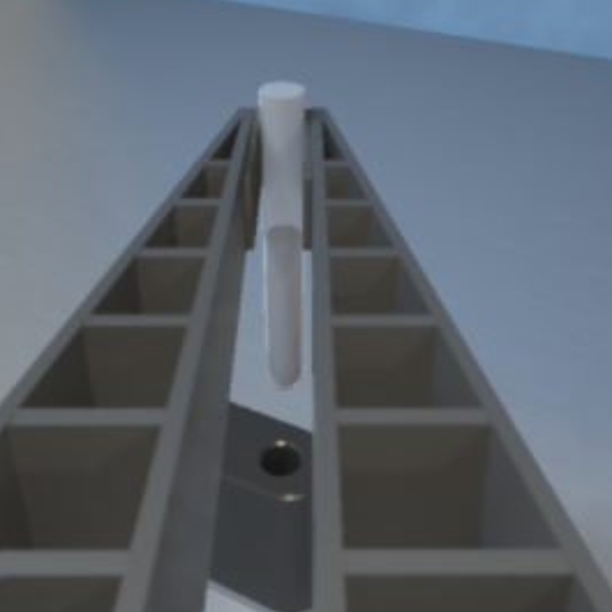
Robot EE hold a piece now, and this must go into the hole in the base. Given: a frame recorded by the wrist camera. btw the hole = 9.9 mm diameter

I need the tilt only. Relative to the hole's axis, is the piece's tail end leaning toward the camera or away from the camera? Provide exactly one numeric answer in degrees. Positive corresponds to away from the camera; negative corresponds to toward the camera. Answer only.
0
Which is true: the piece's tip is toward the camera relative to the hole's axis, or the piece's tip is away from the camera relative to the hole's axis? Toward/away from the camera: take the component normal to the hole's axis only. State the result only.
toward
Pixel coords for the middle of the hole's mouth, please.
(280, 458)
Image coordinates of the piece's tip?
(285, 385)
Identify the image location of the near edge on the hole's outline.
(281, 474)
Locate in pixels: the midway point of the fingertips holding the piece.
(283, 140)
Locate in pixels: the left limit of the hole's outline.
(261, 458)
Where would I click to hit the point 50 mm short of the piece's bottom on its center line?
(283, 196)
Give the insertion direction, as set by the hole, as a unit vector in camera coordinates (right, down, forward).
[-0.01, 0.90, 0.43]
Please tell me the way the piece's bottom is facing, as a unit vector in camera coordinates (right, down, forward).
[-0.01, 0.90, 0.43]
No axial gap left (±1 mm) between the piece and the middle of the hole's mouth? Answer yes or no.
no
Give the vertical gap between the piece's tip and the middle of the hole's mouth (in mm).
27.5 mm
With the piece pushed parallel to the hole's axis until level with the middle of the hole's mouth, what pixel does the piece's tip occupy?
(287, 470)
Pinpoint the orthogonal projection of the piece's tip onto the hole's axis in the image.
(279, 373)
